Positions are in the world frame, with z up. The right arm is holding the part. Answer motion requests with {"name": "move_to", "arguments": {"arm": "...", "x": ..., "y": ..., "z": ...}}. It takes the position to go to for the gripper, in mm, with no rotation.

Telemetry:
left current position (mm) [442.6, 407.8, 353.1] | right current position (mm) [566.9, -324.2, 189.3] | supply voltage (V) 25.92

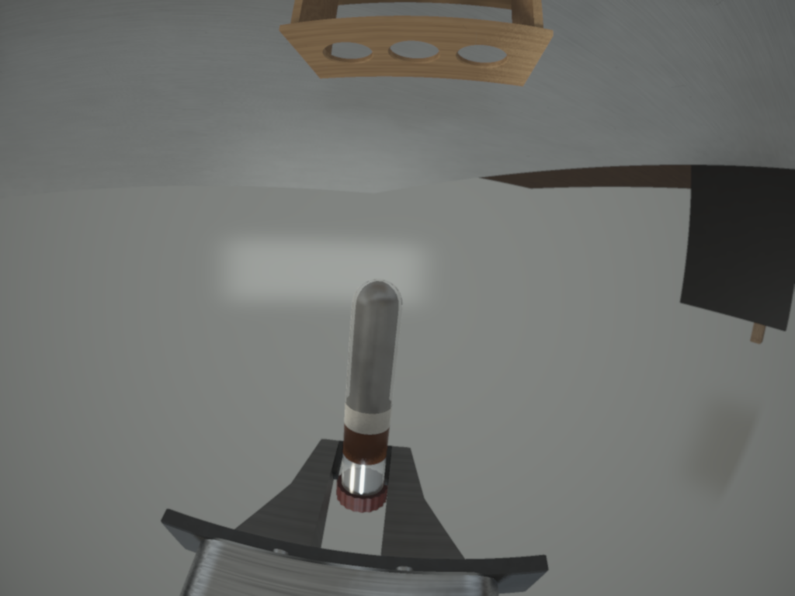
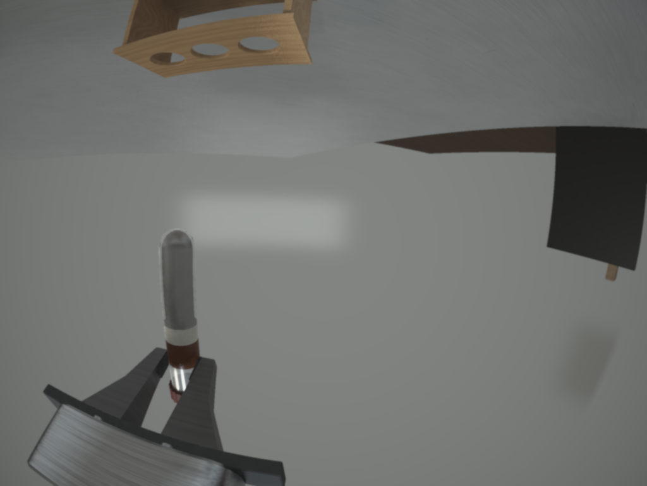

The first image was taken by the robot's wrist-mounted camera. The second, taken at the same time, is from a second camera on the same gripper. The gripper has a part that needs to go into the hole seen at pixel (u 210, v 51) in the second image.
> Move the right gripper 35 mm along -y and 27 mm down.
{"name": "move_to", "arguments": {"arm": "right", "x": 566.9, "y": -359.2, "z": 162.3}}
